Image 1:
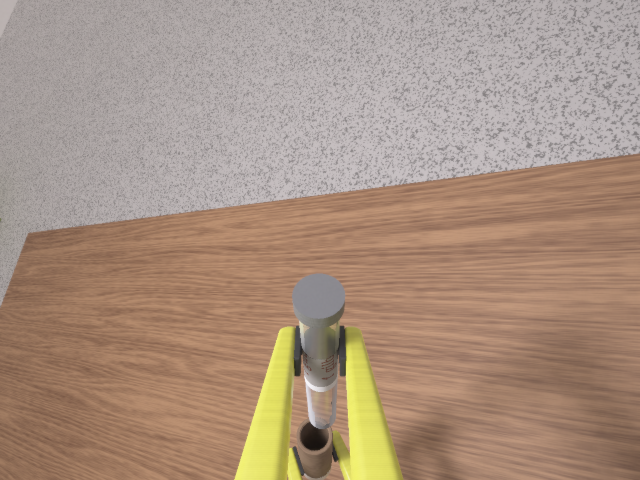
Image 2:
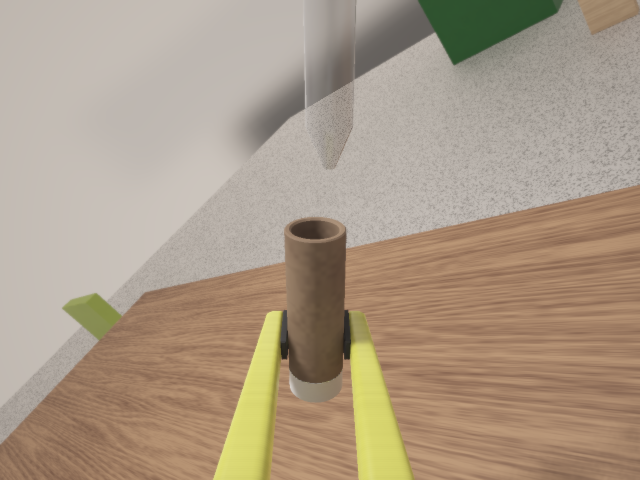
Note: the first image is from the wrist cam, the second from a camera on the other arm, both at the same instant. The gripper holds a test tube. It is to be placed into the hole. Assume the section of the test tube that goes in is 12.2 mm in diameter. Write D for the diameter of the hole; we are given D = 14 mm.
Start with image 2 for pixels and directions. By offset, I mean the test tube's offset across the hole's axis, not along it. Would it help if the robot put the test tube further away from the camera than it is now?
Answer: Yes
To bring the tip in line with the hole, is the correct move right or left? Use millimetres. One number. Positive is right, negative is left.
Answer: -3.8
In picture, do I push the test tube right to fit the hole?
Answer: No
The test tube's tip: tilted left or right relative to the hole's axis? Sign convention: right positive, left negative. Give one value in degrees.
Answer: +0.3
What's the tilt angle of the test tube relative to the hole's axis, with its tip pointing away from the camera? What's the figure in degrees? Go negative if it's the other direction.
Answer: -0.2
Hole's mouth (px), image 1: [314, 435]
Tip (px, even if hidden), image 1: [322, 422]
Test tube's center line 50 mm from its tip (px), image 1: [321, 379]
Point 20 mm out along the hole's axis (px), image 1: [313, 422]
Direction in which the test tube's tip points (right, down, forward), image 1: [0.01, 0.63, 0.77]
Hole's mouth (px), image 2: [315, 228]
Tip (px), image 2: [329, 168]
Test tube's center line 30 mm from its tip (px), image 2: [329, 46]
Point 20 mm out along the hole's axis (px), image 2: [314, 159]
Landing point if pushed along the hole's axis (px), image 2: [328, 229]
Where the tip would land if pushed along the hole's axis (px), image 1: [322, 434]
